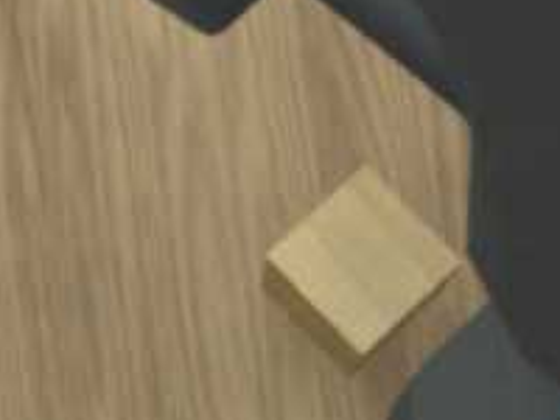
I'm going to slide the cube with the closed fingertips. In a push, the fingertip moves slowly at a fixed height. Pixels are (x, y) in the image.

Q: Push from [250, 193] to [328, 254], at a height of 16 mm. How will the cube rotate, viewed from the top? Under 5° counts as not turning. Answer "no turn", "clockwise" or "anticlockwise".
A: no turn
